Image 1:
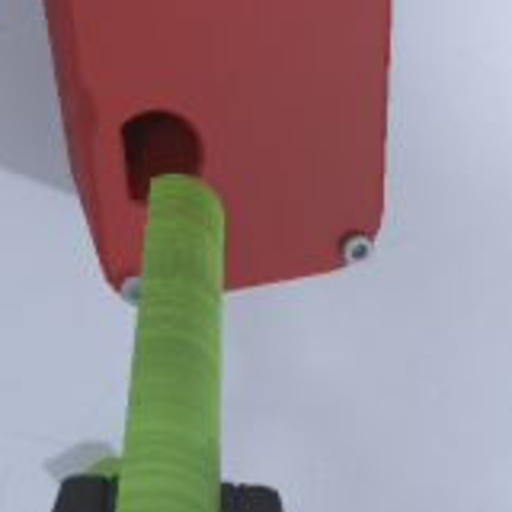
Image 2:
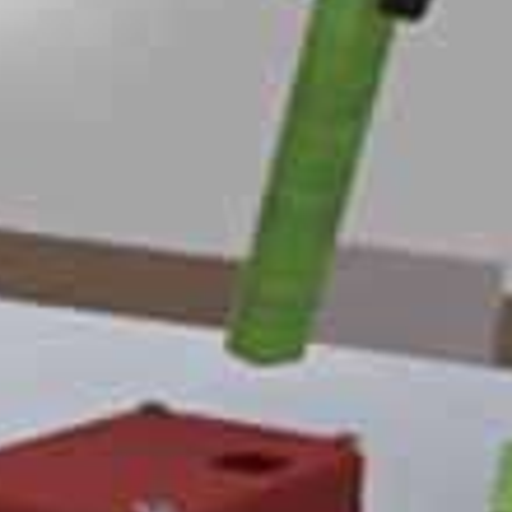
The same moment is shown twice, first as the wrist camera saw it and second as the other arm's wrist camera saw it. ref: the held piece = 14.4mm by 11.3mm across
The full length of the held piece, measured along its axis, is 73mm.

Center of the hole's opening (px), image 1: [154, 160]
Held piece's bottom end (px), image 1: [176, 218]
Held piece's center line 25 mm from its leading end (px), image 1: [170, 309]
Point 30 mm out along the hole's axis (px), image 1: [194, 251]
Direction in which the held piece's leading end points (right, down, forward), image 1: [0.01, -0.70, 0.71]
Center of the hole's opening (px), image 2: [256, 462]
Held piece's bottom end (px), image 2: [264, 355]
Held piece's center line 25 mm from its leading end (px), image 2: [301, 217]
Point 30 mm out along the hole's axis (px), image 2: [263, 290]
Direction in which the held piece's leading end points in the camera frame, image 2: [-0.31, 0.88, 0.37]
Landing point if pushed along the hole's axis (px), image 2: [260, 462]
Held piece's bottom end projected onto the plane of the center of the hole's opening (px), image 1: [153, 163]
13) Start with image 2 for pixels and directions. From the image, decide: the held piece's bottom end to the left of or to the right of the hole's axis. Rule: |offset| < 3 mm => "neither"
neither
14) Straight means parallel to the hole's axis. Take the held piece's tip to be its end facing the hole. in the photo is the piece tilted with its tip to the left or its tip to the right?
left
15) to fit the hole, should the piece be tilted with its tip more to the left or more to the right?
right
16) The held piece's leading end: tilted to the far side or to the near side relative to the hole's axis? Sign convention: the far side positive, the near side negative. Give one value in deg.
7
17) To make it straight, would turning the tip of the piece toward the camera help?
Yes
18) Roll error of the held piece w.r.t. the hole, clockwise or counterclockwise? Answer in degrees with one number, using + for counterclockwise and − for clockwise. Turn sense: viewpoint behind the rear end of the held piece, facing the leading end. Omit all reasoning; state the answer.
-8
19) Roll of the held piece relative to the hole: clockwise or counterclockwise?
Clockwise
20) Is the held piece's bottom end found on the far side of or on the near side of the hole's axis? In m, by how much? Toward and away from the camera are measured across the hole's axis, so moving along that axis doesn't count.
Far side, 0.0002 m
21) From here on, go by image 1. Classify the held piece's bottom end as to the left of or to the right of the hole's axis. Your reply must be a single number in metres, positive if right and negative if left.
-0.0005
